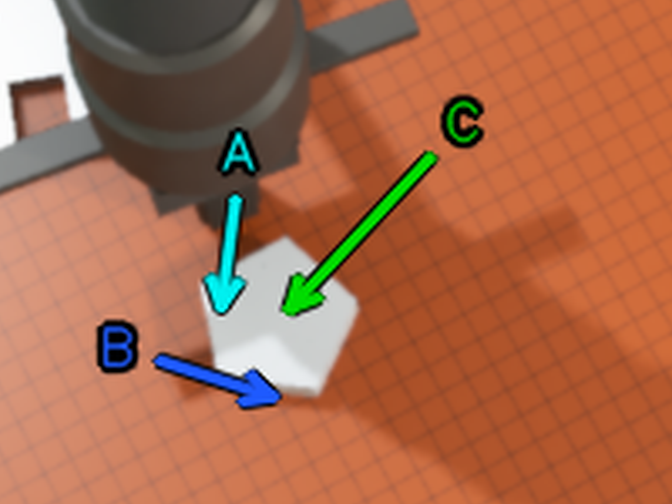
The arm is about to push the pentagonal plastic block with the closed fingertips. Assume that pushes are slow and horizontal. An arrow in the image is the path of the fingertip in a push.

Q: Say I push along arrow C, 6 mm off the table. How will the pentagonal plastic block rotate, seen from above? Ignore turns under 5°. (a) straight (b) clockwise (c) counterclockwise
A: a
